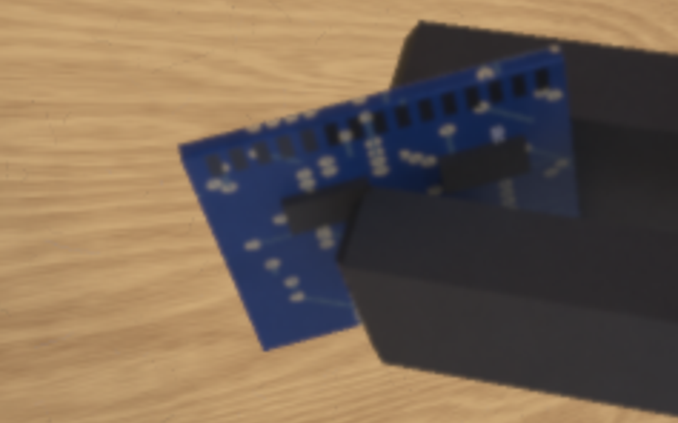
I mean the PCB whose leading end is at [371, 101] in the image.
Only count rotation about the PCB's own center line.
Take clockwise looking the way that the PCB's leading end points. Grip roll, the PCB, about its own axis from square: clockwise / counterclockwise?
clockwise
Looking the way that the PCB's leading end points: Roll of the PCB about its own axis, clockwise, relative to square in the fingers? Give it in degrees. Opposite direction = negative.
28
